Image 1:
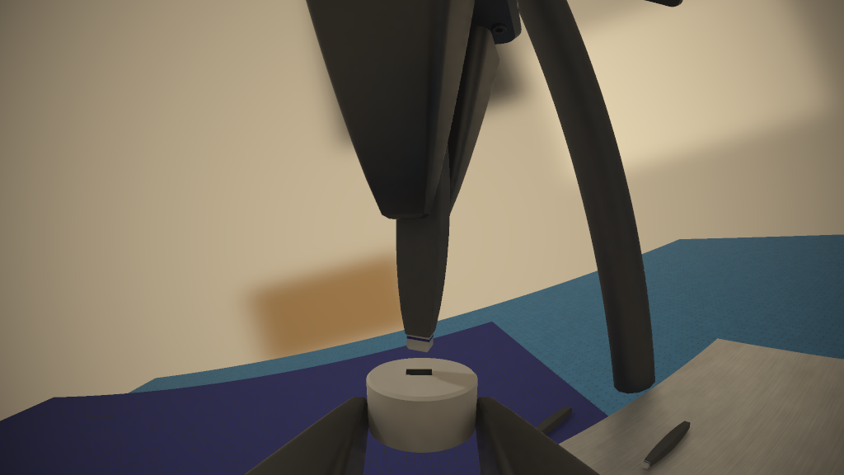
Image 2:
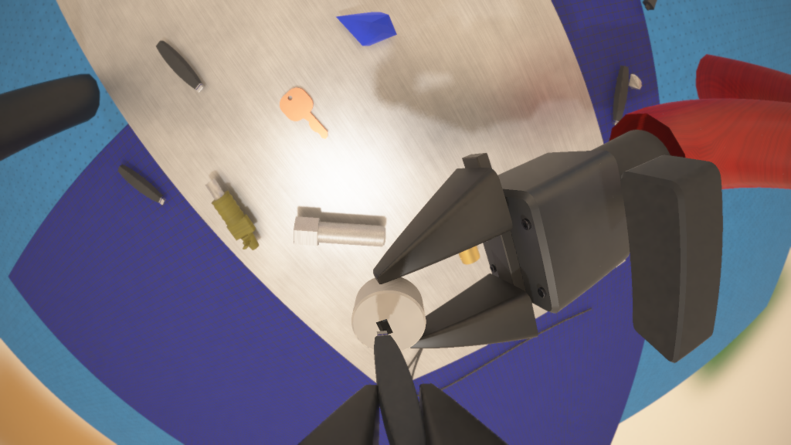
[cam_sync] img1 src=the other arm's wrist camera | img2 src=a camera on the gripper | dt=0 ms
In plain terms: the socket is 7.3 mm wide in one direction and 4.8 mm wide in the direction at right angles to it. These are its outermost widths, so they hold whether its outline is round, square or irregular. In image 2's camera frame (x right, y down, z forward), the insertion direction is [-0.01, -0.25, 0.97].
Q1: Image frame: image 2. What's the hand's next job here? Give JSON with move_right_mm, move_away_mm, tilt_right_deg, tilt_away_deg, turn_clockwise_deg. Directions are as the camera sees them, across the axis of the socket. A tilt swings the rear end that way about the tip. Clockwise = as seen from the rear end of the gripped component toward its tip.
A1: {"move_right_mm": 0.9, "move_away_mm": -0.1, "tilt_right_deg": -8, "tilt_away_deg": 5, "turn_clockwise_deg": -19}
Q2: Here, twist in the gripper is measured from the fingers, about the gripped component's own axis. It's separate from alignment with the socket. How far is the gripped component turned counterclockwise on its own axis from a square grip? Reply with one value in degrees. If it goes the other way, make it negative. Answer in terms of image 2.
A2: 1.2
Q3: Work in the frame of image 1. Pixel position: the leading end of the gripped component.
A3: (419, 348)
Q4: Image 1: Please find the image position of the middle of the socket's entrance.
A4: (419, 371)
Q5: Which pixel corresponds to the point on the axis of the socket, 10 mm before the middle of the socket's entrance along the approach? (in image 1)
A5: (418, 338)
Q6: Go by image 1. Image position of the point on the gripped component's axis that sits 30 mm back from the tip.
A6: (422, 242)
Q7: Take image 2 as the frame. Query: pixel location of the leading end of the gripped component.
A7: (381, 337)
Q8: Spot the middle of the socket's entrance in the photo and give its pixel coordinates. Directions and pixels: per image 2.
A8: (384, 327)
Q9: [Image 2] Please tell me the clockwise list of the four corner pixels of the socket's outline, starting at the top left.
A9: (375, 322), (386, 318), (393, 332), (382, 336)
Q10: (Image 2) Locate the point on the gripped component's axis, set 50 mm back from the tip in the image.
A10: (403, 424)
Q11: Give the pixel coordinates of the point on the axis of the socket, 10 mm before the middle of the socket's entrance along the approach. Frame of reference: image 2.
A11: (383, 341)
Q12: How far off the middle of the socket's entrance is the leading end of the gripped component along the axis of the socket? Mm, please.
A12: 6.9 mm
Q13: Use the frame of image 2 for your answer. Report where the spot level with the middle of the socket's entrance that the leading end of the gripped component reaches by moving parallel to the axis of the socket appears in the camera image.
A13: (382, 327)
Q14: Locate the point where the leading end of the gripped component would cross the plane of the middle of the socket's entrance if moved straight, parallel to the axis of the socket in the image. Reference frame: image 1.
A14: (419, 370)
